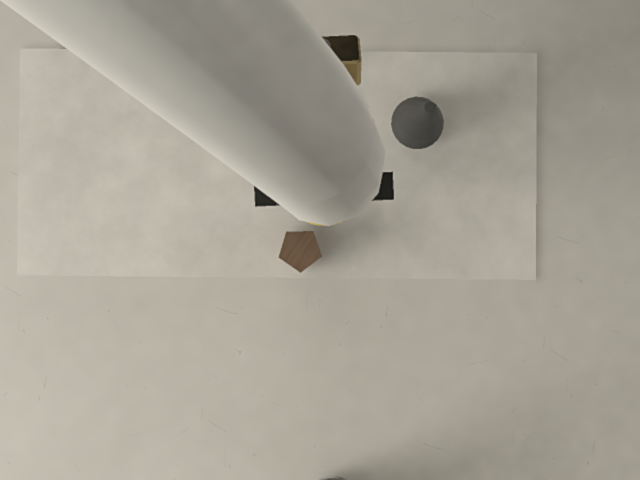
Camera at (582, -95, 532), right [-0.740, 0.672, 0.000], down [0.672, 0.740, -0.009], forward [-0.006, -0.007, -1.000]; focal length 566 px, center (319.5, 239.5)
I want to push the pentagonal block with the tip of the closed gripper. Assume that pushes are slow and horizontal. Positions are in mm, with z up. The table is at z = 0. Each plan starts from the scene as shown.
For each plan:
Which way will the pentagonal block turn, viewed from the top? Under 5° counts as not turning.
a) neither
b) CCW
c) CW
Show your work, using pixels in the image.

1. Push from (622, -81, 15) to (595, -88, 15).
Center of mass: (300, 249)
Path: (298, 286) to (314, 261)
Looking along the push, its line passes 16 mm right of the center of mass.
Pushing on the right turns it counterclockwise.
Answer: b

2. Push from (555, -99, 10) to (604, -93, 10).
Center of mass: (300, 249)
Path: (338, 222) to (303, 262)
Looking along the push, its line passes 10 mm left of the center of mass.
Pushing on the left turns it clockwise.
Answer: c

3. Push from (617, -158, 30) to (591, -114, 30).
Center of mass: (300, 249)
Path: (242, 219) to (298, 236)
Looking along the push, its line passes 11 mm left of the center of mass.
Pushing on the left turns it clockwise.
Answer: c
